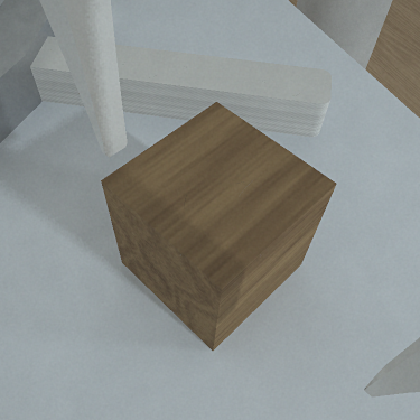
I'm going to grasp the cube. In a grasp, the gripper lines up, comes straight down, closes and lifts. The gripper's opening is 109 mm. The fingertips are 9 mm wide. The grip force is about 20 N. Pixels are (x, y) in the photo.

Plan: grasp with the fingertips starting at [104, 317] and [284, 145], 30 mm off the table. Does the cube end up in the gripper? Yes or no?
Yes
